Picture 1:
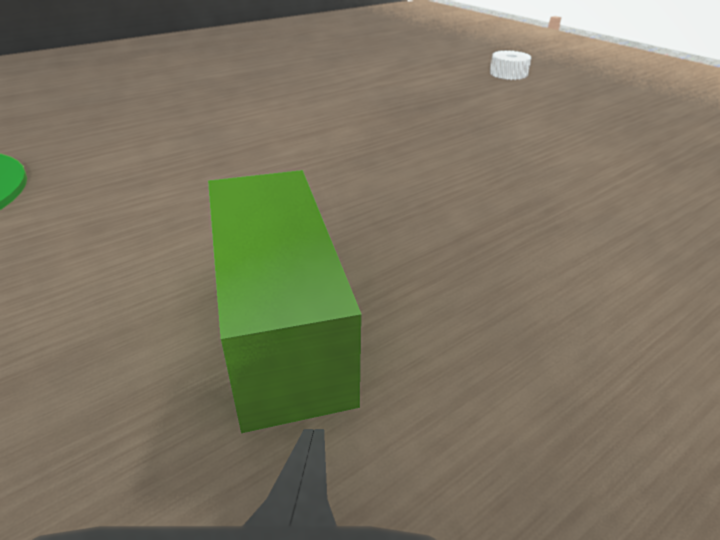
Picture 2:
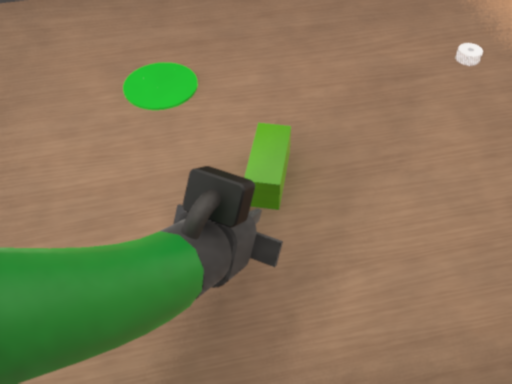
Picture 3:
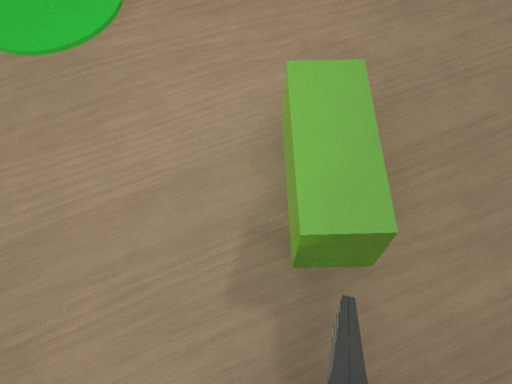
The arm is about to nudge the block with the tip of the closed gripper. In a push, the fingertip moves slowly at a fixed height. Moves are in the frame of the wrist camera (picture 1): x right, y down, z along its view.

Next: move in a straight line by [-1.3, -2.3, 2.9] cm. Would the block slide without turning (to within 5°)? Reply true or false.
true

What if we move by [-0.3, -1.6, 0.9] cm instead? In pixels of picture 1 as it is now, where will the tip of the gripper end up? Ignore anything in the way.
[306, 379]

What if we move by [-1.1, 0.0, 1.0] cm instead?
[277, 436]
